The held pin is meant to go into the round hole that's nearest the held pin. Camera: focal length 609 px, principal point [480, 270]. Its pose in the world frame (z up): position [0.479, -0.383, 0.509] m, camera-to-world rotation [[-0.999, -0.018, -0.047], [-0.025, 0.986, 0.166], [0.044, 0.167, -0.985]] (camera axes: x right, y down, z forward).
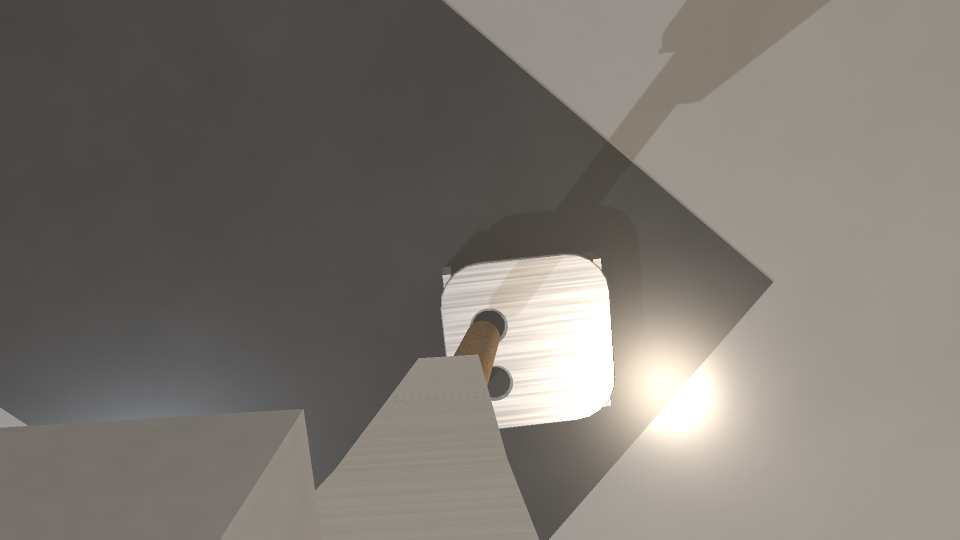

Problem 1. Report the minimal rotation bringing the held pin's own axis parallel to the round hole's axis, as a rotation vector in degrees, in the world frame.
[-3, -8, 0]

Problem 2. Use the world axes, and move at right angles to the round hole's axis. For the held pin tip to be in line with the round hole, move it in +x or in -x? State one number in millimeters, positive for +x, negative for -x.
-2.7

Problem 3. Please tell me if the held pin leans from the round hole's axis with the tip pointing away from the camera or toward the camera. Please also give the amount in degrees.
5.0° away

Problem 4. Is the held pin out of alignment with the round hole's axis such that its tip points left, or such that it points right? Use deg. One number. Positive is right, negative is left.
+6.9

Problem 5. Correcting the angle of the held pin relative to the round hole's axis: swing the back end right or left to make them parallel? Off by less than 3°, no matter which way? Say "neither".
Right

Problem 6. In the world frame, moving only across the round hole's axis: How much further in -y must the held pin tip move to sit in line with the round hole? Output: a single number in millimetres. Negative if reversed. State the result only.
+0.8

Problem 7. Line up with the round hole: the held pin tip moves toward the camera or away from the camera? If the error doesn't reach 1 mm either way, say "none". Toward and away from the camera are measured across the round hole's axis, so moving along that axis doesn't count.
none

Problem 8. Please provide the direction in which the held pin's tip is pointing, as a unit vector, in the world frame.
[-0.14, 0.06, -0.99]
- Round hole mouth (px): [488, 326]
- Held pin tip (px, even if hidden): [483, 336]
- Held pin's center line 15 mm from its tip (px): [479, 346]
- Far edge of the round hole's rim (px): [492, 342]
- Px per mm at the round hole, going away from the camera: 2.6
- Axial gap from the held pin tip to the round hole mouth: 10.7 mm
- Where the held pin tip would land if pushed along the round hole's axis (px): [481, 328]
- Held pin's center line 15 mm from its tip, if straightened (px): [485, 348]
